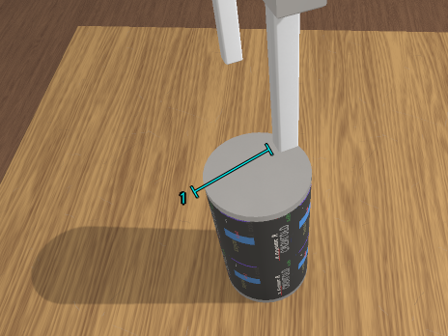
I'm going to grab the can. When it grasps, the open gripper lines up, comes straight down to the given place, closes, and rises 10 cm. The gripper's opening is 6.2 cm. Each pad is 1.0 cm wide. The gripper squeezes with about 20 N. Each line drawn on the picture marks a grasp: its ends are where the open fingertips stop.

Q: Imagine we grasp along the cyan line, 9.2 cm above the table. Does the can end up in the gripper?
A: No.
